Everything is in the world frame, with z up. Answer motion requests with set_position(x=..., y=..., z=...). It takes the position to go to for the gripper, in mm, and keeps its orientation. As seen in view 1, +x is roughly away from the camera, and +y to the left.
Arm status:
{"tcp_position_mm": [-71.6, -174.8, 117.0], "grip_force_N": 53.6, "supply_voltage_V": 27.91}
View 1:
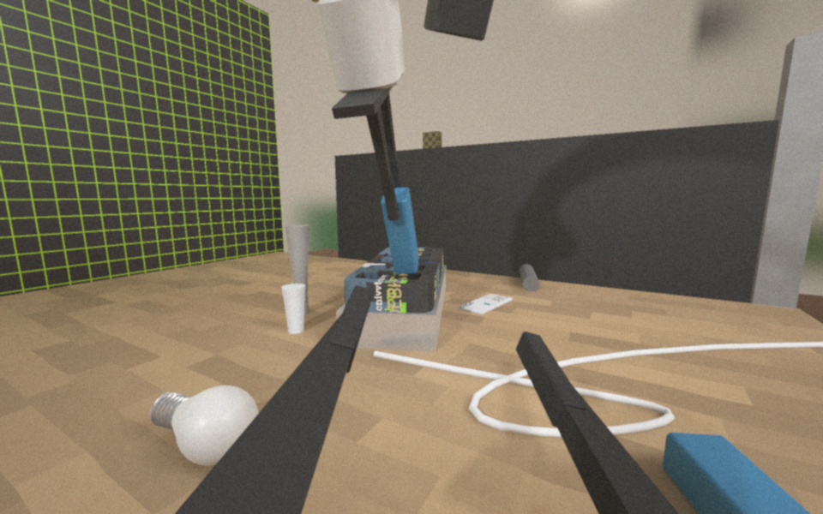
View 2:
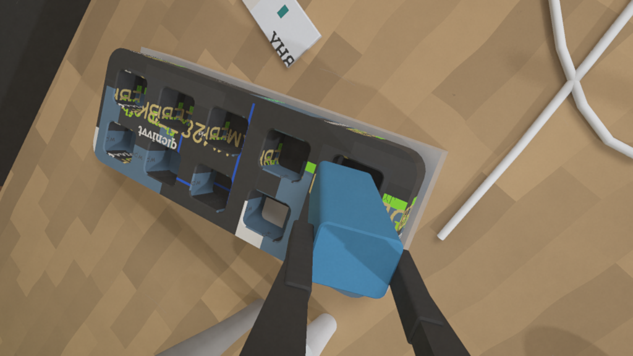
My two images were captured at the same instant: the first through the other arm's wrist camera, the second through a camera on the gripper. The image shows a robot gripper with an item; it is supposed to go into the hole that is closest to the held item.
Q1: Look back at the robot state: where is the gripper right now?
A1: [-71.6, -174.8, 117.0]
